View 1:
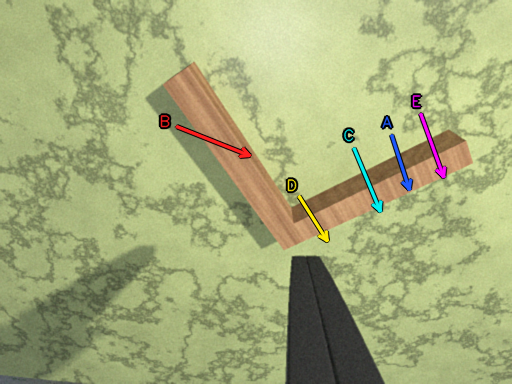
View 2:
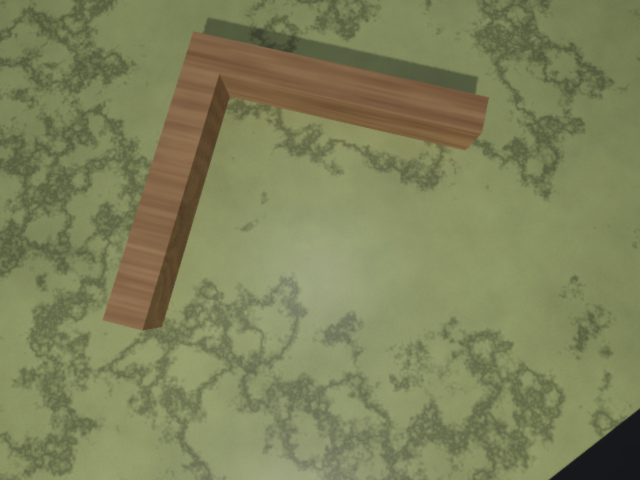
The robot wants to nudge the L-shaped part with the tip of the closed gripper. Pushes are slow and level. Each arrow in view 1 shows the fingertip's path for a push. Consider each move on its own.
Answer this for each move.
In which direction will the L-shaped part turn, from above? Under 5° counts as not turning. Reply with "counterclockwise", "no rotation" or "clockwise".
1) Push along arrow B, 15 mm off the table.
clockwise
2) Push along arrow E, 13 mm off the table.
clockwise
